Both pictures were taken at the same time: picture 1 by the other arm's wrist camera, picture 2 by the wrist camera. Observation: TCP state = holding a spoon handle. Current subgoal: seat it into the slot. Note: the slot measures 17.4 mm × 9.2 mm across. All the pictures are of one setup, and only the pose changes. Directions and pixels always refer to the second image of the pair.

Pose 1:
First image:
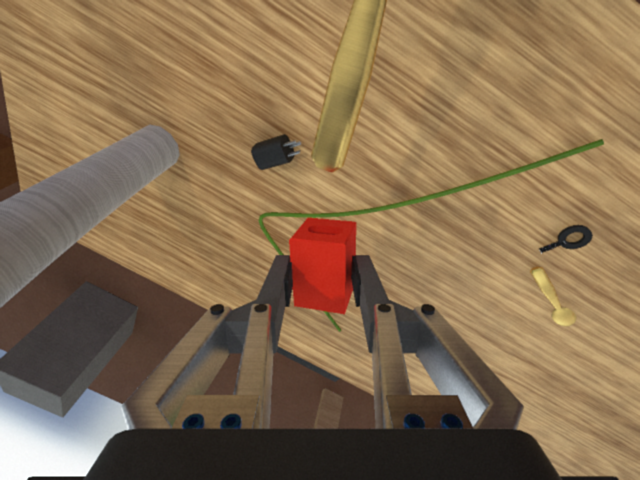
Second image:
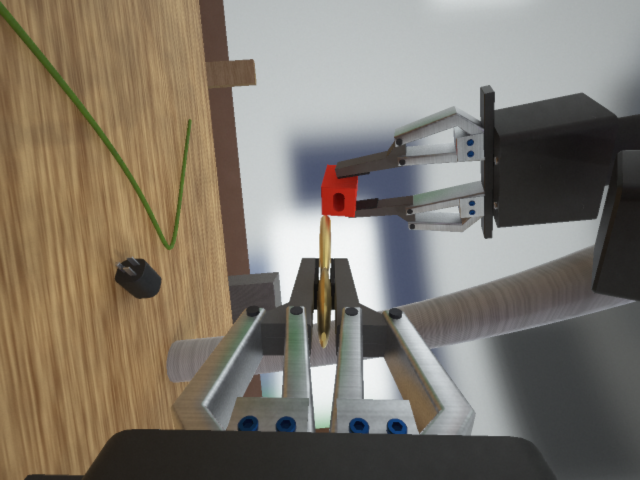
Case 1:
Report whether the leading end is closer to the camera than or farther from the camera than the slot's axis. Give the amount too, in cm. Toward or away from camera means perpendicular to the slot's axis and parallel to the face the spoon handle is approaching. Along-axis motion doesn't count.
0.23 cm farther
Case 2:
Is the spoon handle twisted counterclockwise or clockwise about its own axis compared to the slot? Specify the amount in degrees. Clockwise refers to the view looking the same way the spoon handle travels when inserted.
0.0 degrees
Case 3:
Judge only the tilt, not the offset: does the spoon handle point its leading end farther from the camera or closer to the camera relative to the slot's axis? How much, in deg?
18.7 degrees farther
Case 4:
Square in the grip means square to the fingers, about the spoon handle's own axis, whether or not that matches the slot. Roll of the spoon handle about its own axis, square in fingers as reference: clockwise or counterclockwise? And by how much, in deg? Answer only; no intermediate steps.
0.0 degrees

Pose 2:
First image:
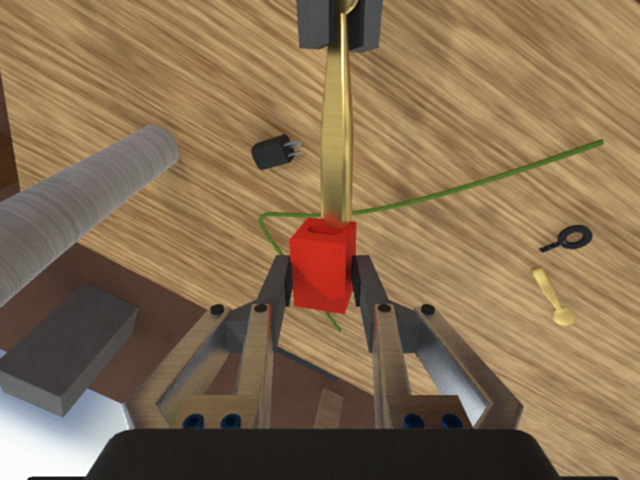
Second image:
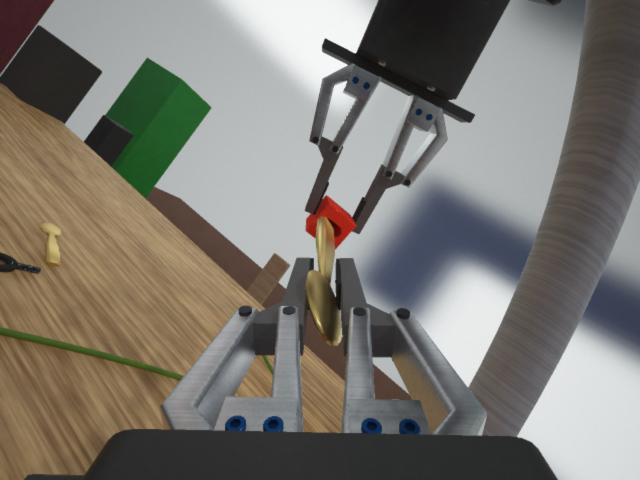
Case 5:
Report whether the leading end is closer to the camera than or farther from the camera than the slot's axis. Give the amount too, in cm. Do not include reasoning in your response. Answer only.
0.42 cm closer
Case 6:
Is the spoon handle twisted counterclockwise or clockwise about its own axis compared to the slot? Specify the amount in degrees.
19.4 degrees clockwise
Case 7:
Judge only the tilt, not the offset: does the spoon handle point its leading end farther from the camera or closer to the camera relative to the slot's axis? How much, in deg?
3.3 degrees closer
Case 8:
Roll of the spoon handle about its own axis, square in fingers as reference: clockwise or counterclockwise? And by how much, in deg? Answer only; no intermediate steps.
31.4 degrees counterclockwise

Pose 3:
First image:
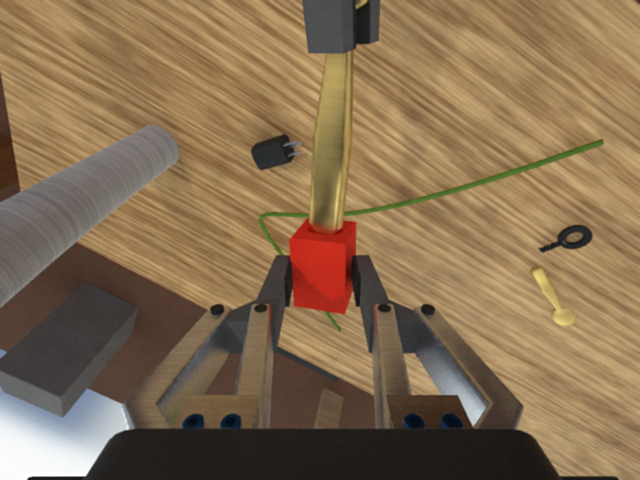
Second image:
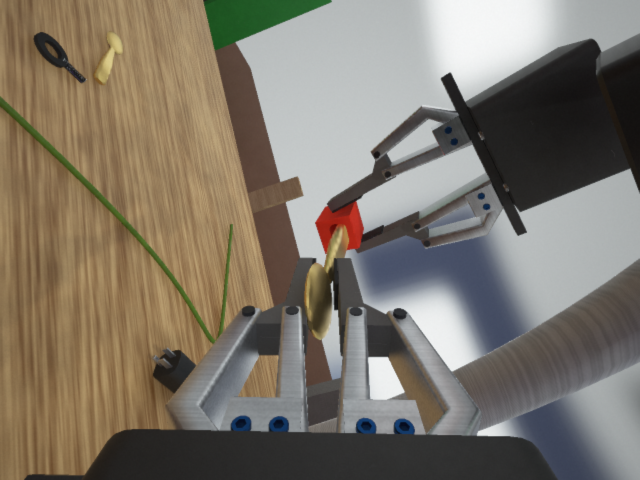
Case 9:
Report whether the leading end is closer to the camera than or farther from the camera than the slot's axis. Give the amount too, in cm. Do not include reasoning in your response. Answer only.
0.40 cm closer
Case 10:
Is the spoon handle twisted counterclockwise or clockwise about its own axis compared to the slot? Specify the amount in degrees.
1.0 degrees clockwise
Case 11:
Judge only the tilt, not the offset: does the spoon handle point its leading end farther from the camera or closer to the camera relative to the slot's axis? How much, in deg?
8.9 degrees farther
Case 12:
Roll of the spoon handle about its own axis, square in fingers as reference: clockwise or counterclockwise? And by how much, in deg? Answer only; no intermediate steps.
15.6 degrees counterclockwise

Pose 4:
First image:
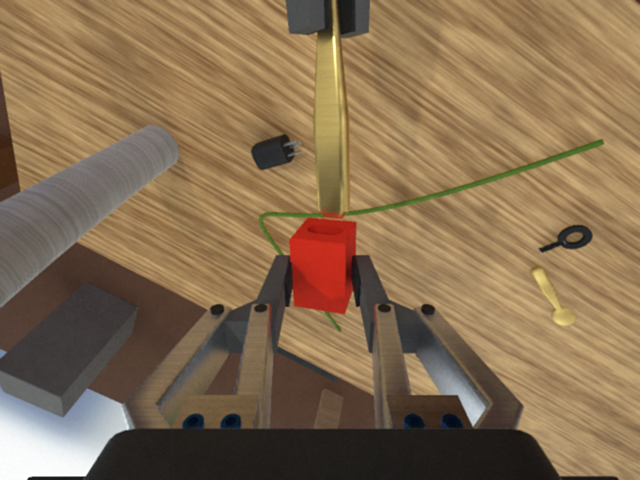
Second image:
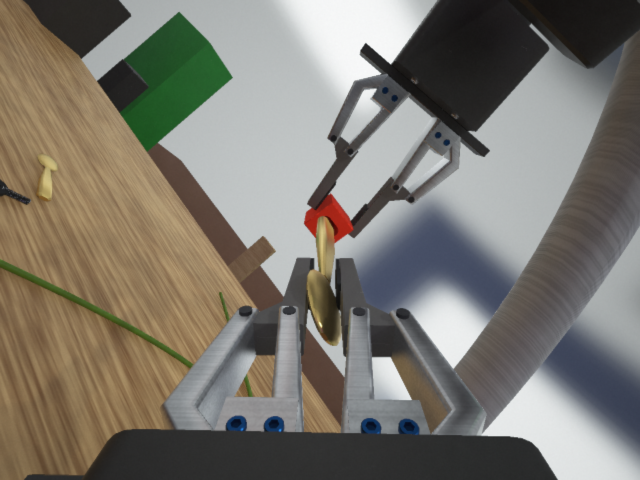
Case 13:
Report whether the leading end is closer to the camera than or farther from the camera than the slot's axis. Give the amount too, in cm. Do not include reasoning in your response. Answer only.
0.37 cm closer
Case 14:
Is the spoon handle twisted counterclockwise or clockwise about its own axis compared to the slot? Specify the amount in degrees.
7.8 degrees clockwise
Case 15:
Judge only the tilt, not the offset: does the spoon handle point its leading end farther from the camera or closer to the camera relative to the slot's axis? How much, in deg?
2.7 degrees closer
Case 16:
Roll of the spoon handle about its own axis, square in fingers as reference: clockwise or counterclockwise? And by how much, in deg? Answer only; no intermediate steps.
30.3 degrees counterclockwise

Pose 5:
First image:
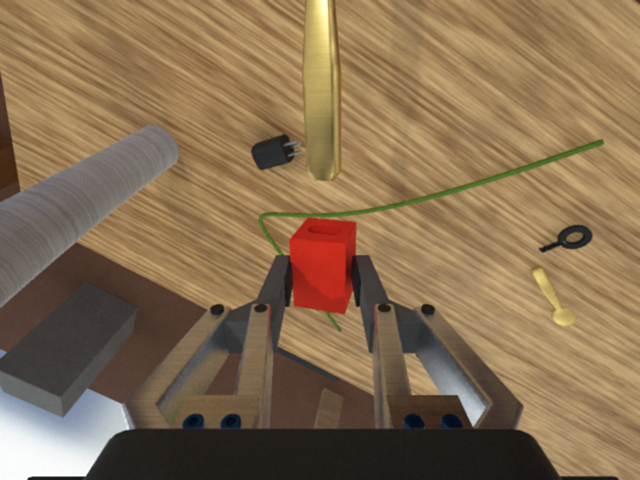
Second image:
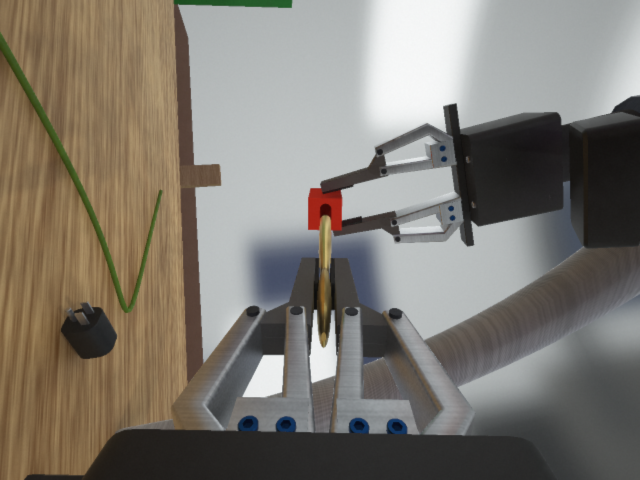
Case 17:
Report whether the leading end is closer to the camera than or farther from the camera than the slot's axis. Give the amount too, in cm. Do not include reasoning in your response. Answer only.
0.00 cm
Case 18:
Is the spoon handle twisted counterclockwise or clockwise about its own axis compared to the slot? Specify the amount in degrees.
0.0 degrees
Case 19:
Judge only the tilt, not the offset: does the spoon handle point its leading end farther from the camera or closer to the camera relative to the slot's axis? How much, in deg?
0.0 degrees
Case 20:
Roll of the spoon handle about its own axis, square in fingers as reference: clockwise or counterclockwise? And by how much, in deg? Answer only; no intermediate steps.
0.0 degrees
